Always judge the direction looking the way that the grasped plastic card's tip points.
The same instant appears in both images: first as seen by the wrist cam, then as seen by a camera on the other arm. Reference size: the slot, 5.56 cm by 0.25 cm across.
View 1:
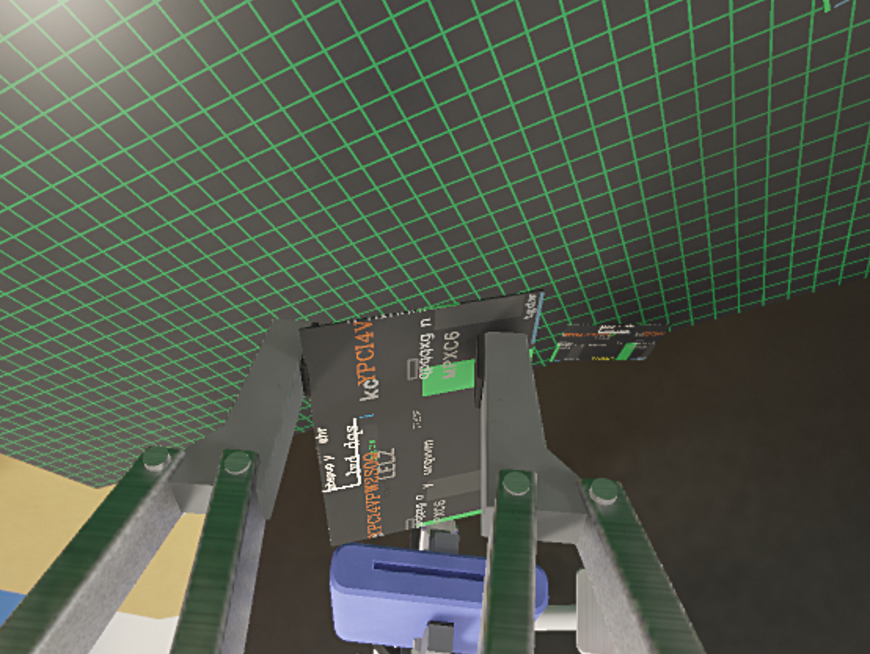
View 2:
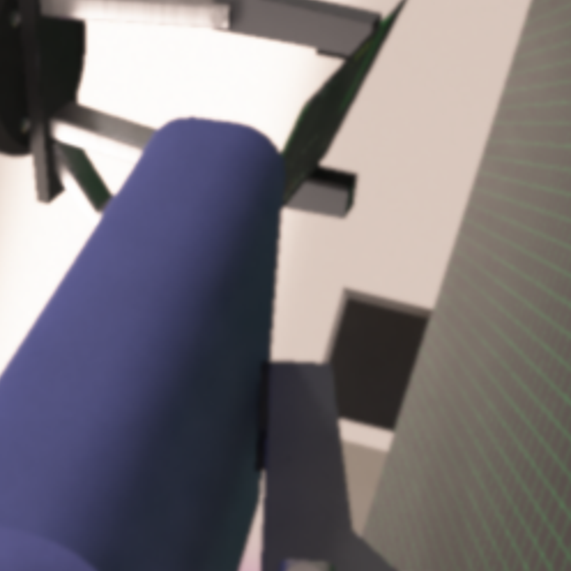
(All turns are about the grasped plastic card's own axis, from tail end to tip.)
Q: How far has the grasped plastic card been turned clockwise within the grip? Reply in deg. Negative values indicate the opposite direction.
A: -19
